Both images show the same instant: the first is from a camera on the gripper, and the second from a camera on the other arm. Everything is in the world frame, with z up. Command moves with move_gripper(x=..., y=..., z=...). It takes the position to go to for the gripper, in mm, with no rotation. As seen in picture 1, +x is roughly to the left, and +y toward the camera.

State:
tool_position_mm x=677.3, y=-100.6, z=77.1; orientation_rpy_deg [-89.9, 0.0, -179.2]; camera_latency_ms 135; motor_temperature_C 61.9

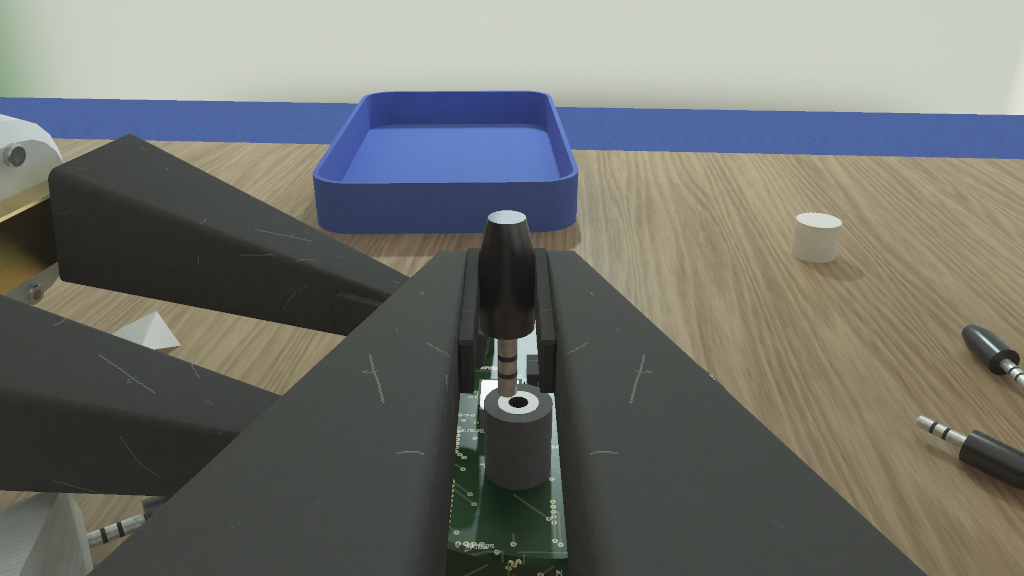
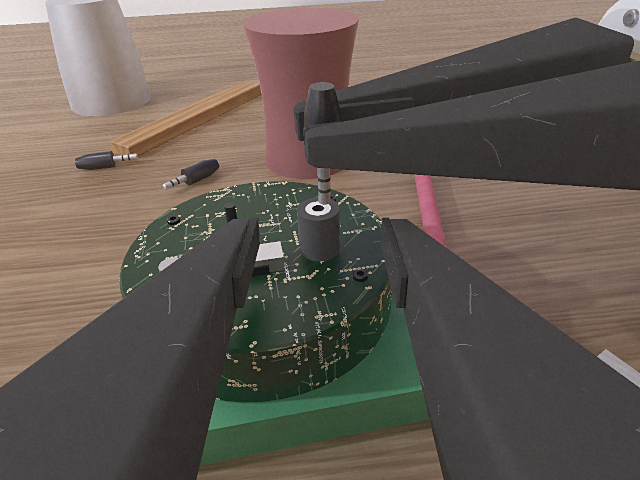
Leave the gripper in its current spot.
move_gripper(x=677.3, y=-100.6, z=77.1)
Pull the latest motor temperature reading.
61.9 C
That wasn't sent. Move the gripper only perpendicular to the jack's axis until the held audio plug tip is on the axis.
move_gripper(x=675.3, y=-102.3, z=77.1)
